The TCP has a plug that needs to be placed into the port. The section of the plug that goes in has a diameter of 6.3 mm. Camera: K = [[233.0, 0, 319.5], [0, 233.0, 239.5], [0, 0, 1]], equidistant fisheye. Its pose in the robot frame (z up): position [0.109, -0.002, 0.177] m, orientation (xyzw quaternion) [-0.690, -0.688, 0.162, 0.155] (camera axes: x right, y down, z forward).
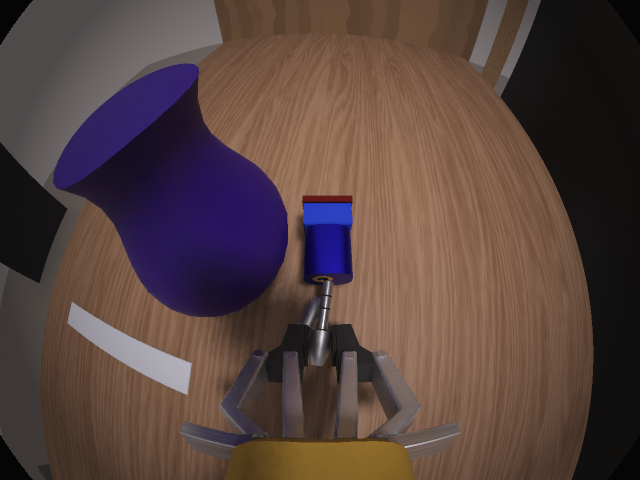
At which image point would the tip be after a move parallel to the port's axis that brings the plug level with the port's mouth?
(328, 278)
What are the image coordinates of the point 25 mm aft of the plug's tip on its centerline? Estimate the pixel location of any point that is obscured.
(322, 322)
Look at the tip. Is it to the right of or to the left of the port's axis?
right
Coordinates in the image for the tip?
(328, 280)
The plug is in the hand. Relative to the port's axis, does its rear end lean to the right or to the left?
left
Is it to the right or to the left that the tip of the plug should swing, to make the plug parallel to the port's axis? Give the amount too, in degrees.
8.1° left
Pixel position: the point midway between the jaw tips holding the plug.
(319, 333)
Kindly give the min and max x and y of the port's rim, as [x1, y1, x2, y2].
[317, 277, 328, 280]
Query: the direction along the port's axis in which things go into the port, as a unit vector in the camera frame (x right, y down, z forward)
[0.00, -0.90, 0.44]
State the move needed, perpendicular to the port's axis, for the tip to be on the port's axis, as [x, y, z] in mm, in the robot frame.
[0.0, -3.4, -1.4]
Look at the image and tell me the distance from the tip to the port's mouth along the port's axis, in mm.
1
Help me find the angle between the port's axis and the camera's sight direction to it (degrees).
73.7
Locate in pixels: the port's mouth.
(322, 279)
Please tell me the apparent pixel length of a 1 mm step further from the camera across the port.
0.5
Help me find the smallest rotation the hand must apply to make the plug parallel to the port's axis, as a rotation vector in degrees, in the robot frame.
[0, -4, 8]
